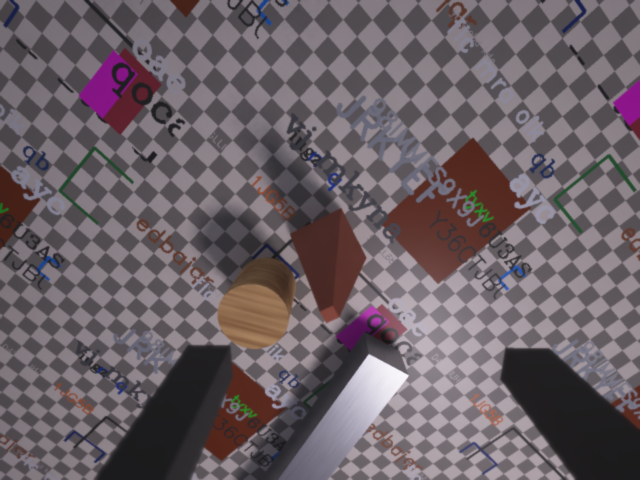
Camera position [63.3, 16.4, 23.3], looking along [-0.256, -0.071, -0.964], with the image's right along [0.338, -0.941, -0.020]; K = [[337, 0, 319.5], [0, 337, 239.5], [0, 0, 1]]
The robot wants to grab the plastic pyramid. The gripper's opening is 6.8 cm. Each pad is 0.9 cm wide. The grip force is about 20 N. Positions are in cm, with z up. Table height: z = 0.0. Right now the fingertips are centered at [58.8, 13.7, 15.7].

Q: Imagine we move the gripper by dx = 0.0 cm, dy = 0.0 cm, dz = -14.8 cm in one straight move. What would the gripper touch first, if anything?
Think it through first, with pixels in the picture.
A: Path of the gripper's tip: [365, 359] to [341, 227]
Height above the table: 15.7 cm to 1.0 cm
After 14.2 cm, the body of the gripper hits the plastic pyramid at [332, 305].
Answer: The plastic pyramid

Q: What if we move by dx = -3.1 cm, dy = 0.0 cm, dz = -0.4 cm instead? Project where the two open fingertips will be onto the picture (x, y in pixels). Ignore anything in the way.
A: [207, 436] and [443, 439]

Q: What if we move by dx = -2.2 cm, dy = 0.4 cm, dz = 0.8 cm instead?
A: [185, 445] and [458, 449]

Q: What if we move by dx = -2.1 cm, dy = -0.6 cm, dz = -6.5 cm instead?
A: [272, 314] and [420, 315]
